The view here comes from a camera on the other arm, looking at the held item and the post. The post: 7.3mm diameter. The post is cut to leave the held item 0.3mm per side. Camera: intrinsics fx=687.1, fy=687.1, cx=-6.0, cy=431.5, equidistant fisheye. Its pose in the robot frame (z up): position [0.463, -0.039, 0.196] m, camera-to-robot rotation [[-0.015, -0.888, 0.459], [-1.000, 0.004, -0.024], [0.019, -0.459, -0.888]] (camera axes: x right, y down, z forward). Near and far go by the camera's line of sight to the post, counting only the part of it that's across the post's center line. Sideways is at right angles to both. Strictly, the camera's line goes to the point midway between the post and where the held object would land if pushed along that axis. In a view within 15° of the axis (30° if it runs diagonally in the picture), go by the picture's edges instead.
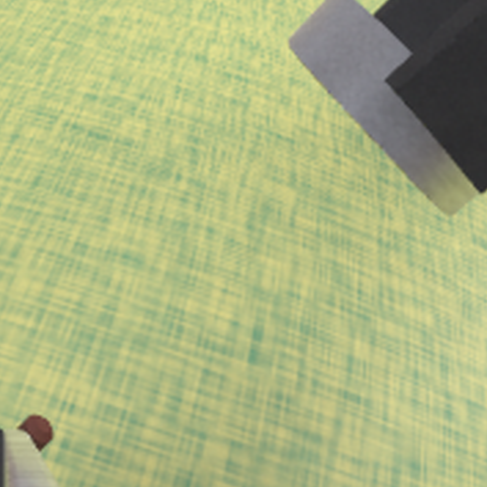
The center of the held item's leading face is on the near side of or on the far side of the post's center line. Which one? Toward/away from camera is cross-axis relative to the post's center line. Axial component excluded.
Far side

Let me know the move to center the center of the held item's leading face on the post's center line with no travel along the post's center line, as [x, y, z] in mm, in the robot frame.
[-1.0, 3.4, 2.1]

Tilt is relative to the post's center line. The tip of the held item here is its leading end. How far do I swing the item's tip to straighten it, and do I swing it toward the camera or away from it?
2.2°, toward the camera

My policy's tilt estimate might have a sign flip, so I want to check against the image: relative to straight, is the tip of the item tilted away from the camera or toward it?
The tip is tilted away from the camera.

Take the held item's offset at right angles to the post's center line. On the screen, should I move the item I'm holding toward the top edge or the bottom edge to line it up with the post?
top

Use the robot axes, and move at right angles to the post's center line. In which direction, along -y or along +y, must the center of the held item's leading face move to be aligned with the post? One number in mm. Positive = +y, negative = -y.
3.4

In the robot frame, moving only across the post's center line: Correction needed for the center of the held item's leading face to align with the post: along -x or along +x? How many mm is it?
-x, 1.0 mm

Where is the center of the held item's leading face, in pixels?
(373, 125)

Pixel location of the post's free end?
(44, 424)

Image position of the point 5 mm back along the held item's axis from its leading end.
(394, 104)

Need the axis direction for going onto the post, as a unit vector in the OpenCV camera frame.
[-0.51, 0.52, 0.68]

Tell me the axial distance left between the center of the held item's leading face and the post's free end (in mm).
89.4 mm

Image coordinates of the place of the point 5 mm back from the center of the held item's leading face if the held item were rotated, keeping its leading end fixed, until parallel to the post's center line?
(394, 104)

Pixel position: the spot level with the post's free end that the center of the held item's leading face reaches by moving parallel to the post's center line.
(58, 424)
